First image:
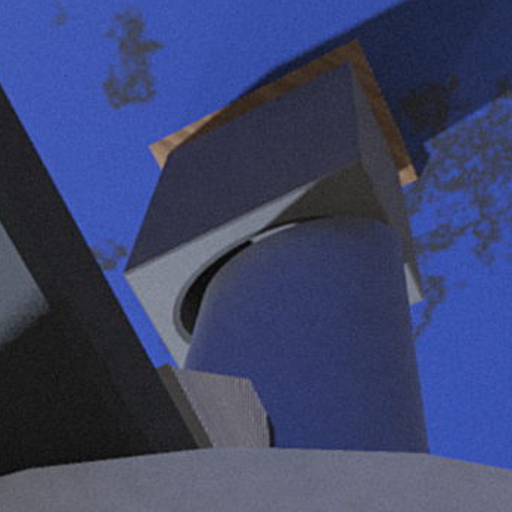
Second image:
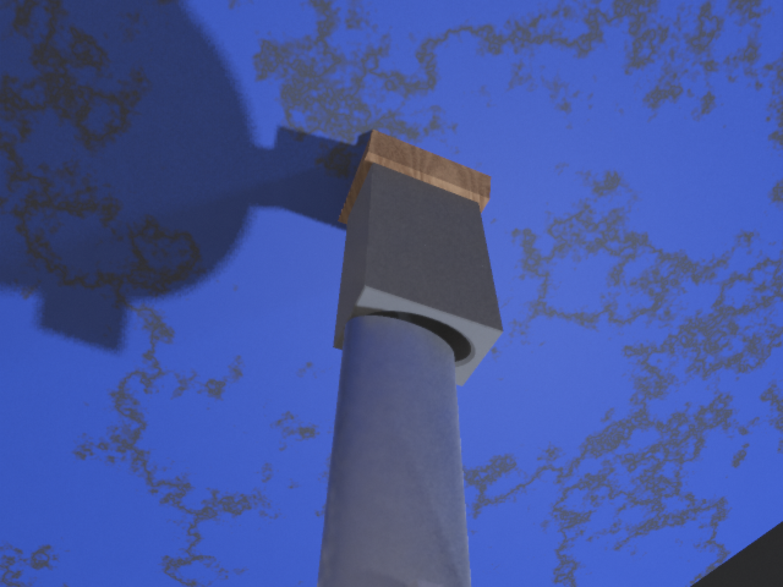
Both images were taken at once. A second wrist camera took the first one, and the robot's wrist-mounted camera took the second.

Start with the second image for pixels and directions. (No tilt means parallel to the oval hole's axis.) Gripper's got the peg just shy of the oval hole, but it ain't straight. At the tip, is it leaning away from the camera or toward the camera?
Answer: Toward

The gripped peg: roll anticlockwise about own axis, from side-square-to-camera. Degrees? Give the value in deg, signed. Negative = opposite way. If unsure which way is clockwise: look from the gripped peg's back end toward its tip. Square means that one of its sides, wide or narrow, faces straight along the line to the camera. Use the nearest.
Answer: -26

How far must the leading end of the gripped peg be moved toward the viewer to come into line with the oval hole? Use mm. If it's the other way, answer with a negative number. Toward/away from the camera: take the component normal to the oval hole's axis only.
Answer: -1.5

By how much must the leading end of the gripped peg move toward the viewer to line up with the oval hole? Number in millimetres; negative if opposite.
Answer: -1.5

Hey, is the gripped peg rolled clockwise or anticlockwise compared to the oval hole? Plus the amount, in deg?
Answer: Clockwise, 3°

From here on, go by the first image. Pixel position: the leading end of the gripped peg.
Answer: (300, 278)

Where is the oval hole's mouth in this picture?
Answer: (274, 287)

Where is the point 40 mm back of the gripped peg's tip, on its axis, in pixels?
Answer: (289, 397)

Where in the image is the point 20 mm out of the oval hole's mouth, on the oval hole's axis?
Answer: (269, 345)

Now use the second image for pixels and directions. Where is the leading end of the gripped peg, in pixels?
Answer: (400, 342)

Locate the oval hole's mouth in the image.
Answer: (417, 340)

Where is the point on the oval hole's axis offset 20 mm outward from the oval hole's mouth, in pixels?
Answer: (419, 400)

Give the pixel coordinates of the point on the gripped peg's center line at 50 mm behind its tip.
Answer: (398, 530)

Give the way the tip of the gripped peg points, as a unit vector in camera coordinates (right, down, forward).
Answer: [0.02, -0.67, 0.74]

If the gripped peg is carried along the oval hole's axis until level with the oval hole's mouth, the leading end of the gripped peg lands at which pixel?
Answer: (400, 336)

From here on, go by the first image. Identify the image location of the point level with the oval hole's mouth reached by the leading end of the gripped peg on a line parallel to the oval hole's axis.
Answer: (300, 272)

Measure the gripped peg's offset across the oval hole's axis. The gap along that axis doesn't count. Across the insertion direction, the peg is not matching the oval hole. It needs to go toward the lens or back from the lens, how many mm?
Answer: Back from the lens, 2.5 mm.

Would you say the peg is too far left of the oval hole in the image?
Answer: No

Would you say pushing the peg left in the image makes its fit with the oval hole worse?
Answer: No
